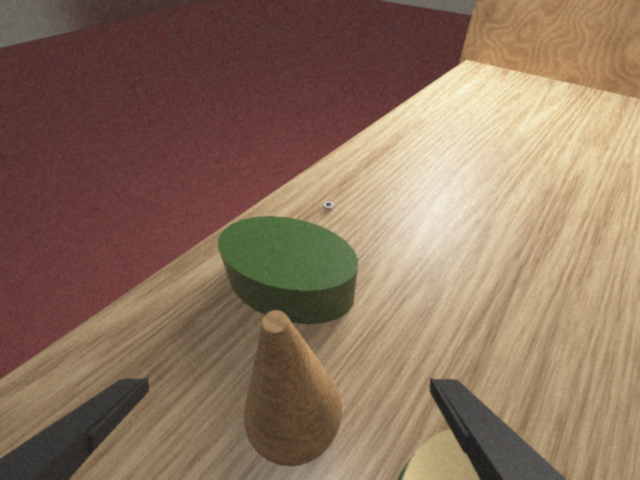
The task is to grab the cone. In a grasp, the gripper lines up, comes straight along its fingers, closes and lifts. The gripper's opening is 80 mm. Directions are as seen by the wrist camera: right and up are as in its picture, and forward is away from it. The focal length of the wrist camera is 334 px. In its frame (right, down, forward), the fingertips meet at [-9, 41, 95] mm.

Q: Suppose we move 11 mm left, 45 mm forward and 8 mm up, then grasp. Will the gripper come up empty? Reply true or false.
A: false

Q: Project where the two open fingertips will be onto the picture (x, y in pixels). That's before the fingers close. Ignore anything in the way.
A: [178, 319] and [368, 319]

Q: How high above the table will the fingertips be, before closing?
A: 104 mm
